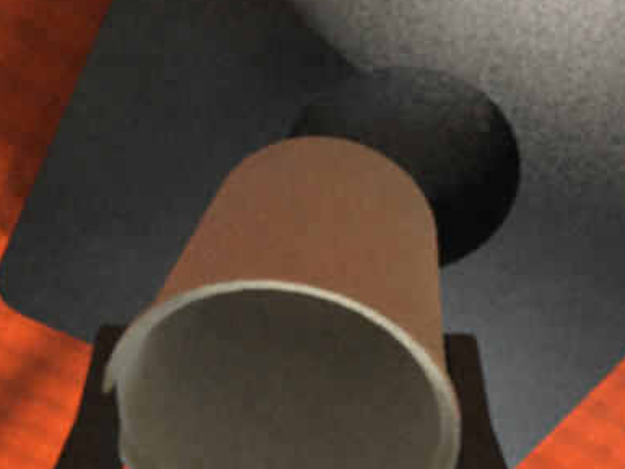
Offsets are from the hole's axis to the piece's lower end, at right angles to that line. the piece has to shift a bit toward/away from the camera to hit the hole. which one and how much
away, 2.3 mm

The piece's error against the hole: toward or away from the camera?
Toward

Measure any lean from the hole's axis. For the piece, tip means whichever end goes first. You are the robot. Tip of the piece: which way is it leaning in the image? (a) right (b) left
a

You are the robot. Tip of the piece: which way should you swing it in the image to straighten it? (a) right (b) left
b

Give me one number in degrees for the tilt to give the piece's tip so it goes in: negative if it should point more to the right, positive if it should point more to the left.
+5°

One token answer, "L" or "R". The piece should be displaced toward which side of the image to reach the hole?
R

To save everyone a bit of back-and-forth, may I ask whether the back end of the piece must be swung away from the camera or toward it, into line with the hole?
Away
